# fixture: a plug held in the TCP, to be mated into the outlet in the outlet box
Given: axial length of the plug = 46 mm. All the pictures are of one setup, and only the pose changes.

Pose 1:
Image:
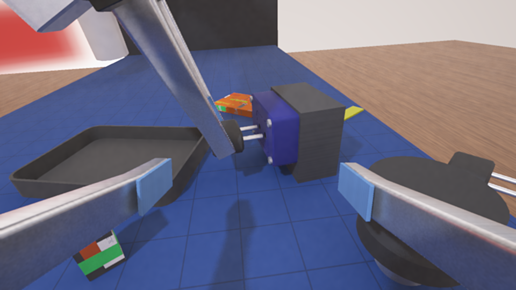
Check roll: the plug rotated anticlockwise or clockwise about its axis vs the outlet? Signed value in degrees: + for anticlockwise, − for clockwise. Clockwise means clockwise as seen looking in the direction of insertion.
0

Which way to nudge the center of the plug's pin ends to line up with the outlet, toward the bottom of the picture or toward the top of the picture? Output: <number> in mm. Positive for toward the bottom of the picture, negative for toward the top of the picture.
0.0

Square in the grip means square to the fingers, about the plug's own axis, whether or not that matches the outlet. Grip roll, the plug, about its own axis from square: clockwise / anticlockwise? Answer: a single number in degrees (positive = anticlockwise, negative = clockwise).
0

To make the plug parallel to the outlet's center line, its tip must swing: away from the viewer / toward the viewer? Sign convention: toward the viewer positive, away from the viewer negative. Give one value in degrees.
0

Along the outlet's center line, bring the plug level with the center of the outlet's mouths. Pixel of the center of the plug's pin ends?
x=262, y=131

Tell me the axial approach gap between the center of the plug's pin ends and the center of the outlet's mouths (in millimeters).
2.2 mm

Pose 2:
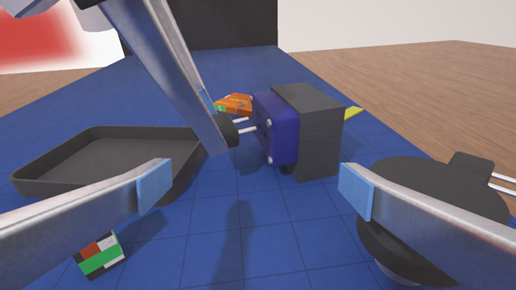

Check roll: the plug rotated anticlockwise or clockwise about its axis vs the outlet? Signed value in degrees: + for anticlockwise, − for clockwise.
-6

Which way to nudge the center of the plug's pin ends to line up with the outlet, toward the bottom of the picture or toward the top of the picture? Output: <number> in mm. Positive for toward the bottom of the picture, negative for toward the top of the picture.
+8.4

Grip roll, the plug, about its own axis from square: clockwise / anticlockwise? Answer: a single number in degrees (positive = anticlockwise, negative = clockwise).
0

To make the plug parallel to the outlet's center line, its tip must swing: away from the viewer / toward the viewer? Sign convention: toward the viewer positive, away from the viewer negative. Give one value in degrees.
+7

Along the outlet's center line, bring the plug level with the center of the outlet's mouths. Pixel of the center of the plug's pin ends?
x=260, y=122

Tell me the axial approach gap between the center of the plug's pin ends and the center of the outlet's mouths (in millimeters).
8.0 mm

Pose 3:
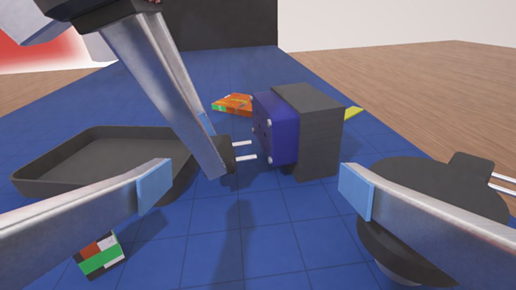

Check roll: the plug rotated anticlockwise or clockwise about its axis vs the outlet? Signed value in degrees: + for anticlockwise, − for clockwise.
-13

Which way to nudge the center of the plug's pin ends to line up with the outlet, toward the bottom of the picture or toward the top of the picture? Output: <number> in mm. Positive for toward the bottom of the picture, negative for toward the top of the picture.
-15.1

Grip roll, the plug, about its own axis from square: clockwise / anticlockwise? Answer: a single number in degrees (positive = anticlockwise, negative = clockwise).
-13

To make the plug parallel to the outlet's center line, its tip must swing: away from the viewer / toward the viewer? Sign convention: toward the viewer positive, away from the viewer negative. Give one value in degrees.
0

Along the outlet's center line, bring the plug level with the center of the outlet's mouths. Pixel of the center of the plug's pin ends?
x=266, y=146

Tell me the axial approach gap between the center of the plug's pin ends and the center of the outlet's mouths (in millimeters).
11.7 mm

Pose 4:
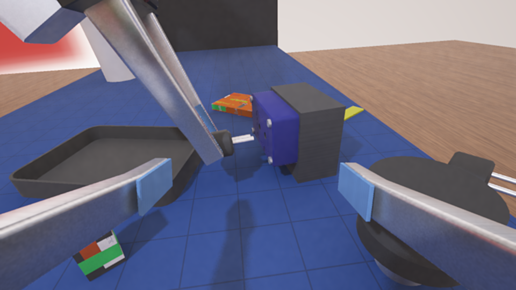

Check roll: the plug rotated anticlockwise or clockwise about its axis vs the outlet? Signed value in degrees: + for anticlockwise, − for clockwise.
+22

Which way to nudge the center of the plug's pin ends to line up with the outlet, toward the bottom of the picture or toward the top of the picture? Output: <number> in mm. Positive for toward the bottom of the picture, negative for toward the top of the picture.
-4.2

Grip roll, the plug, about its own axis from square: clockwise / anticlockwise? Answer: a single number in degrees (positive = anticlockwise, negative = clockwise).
+15

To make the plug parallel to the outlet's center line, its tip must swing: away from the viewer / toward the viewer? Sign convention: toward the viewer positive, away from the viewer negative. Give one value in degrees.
-3

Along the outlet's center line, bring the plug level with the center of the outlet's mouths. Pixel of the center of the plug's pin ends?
x=264, y=135

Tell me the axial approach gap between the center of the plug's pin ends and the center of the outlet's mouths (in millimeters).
11.5 mm

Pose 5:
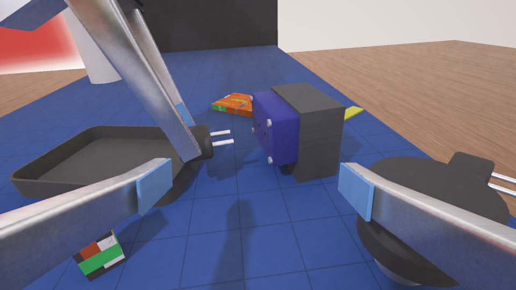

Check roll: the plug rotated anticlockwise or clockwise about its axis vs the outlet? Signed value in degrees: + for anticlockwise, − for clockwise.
0

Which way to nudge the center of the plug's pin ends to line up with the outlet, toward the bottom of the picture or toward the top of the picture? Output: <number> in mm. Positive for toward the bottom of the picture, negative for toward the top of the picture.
-0.3

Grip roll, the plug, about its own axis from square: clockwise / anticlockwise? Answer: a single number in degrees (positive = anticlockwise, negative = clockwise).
-8

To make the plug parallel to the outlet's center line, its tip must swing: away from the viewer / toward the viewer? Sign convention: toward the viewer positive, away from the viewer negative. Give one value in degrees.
0

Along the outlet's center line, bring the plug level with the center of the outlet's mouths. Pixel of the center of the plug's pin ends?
x=262, y=131

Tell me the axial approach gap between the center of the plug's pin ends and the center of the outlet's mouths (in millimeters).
28.8 mm

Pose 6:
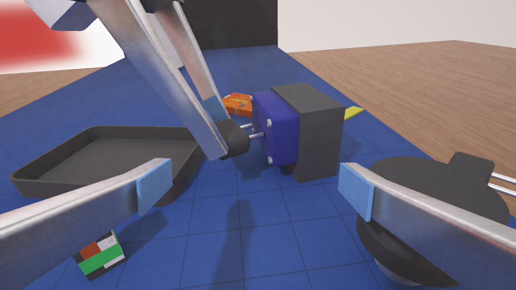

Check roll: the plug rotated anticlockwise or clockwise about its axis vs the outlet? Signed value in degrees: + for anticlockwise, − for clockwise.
-5

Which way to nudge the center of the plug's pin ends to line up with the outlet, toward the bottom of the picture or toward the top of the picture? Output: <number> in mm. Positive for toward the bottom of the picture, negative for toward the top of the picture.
+2.0

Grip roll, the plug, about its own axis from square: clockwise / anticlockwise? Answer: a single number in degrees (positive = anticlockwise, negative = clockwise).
-9

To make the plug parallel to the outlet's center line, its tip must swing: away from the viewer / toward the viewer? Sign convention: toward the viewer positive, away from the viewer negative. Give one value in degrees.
+18

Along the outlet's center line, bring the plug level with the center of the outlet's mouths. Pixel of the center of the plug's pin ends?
x=261, y=128

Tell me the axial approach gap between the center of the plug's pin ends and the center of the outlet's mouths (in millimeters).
4.2 mm

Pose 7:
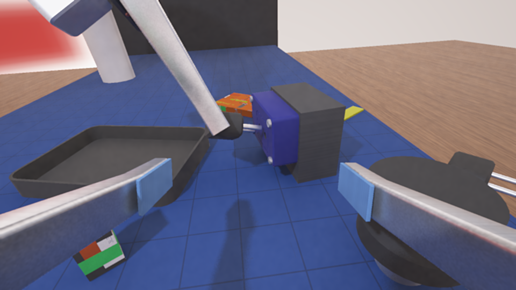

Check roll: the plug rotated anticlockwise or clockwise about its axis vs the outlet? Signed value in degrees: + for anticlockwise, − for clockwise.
+32

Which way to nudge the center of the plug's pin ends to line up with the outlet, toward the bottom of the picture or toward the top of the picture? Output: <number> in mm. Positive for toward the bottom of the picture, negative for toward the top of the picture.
+2.3

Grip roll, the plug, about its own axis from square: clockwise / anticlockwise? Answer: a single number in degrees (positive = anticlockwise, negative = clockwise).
+12

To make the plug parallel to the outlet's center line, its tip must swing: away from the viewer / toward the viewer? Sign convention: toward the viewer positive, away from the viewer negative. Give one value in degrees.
+7

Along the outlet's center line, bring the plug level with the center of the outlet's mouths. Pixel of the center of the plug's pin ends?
x=261, y=128

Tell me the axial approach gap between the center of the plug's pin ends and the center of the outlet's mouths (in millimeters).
3.8 mm

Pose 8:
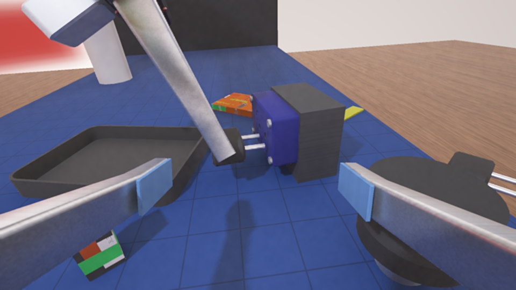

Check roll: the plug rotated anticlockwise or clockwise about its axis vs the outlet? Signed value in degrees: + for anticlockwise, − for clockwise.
0

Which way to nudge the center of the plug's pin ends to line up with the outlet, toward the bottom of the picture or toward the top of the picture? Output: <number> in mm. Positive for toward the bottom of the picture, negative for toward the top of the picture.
-8.6

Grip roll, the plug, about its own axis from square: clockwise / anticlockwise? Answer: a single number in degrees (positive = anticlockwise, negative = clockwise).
-16

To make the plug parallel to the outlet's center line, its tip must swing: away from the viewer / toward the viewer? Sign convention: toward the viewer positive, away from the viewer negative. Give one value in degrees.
0

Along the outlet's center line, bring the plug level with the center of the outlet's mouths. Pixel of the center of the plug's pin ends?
x=265, y=140

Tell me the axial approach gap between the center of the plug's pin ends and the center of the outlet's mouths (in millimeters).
3.0 mm
